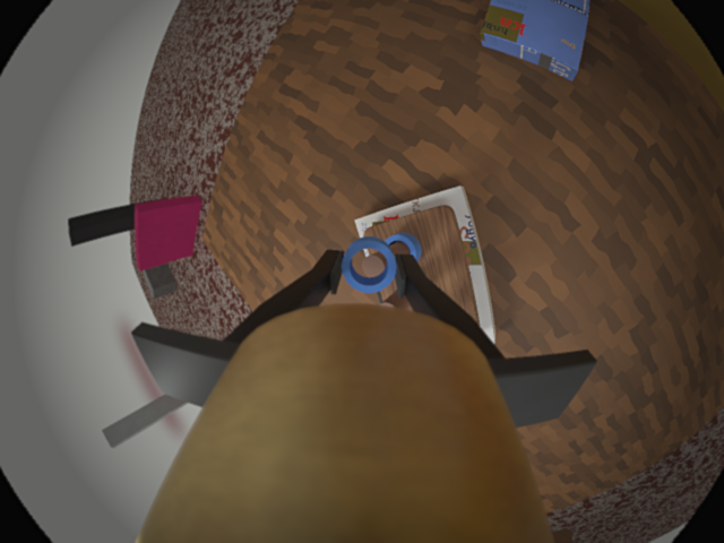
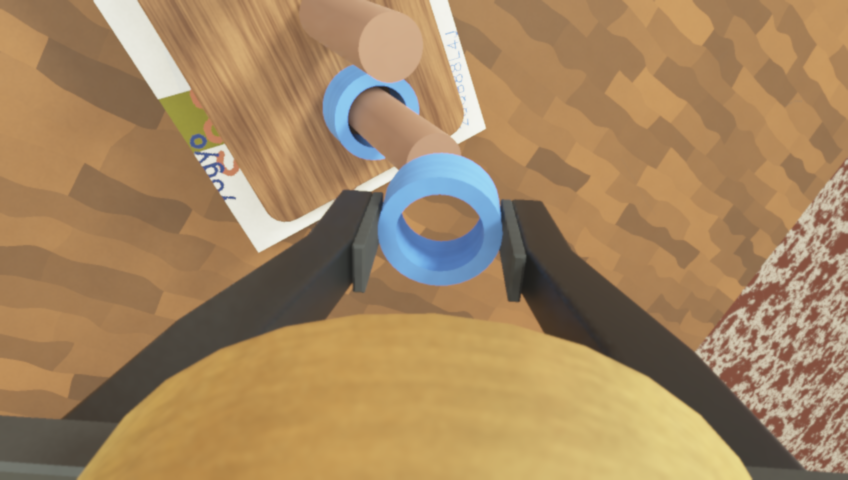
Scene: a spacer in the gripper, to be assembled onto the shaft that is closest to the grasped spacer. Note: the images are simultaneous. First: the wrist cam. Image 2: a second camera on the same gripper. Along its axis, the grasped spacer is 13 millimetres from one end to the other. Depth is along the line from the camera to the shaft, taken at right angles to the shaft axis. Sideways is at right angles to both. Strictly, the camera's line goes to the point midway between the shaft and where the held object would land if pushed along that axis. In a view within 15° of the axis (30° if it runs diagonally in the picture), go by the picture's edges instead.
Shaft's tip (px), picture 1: (373, 267)
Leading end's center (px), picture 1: (369, 260)
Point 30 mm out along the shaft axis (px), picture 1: (344, 283)
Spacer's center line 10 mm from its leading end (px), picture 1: (369, 265)
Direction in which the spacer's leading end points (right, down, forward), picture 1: [0.04, -0.29, 0.95]
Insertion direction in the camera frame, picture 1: [0.49, -0.27, 0.83]
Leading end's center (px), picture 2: (441, 206)
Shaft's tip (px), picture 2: (434, 162)
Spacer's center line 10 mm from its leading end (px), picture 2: (440, 227)
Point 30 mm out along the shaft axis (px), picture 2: (498, 214)
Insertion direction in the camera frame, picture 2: [-0.41, -0.44, 0.80]
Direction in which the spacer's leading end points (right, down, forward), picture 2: [0.05, -0.50, 0.86]
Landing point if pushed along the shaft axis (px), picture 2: (424, 190)
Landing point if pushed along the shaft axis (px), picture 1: (377, 256)
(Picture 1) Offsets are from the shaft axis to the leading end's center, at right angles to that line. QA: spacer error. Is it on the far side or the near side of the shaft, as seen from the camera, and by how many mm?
Near side, 6 mm
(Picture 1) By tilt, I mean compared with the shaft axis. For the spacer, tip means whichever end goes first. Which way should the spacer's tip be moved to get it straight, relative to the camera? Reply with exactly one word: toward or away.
toward
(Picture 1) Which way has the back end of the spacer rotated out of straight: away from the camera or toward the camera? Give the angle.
Toward the camera, 23.6°
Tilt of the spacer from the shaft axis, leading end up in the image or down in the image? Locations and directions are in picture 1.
Up
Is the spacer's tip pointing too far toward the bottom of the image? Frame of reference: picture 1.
No
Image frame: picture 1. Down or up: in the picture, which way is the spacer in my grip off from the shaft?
up
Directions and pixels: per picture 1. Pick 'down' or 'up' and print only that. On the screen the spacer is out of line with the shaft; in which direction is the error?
up
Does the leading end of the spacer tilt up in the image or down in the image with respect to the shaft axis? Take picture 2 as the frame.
Up
